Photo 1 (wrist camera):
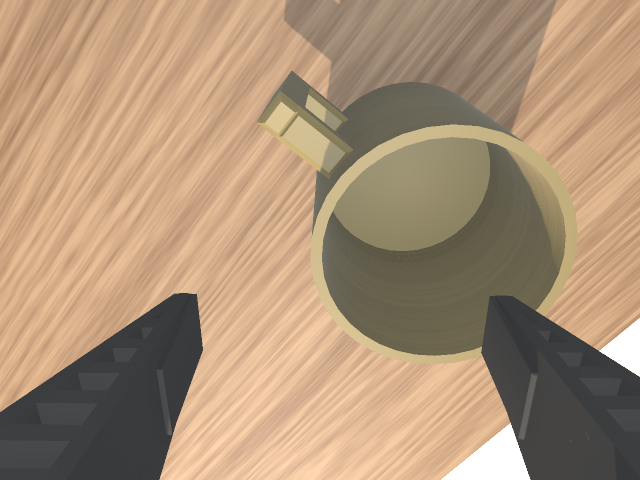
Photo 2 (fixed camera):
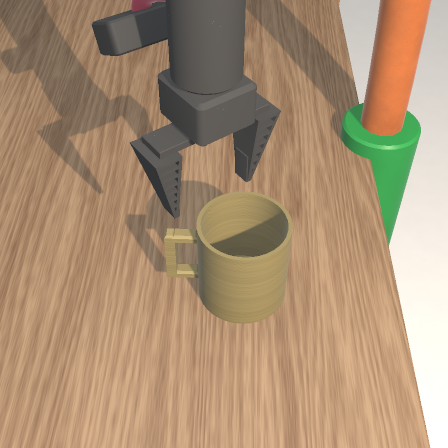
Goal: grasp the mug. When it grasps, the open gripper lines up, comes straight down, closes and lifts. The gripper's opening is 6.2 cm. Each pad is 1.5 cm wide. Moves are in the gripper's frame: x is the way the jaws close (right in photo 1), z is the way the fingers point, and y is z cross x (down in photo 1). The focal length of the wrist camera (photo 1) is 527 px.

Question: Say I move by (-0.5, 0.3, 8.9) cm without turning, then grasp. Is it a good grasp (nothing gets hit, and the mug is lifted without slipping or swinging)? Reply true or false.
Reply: true

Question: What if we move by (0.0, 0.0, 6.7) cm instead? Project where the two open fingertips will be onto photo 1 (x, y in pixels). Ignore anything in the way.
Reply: (245, 211) and (430, 212)

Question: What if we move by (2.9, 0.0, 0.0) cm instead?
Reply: (333, 323) and (620, 325)
